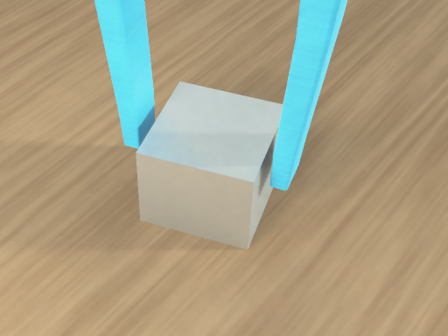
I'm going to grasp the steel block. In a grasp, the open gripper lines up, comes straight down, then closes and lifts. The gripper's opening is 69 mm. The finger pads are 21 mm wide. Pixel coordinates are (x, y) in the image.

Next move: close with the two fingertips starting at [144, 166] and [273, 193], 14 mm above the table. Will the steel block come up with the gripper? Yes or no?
Yes
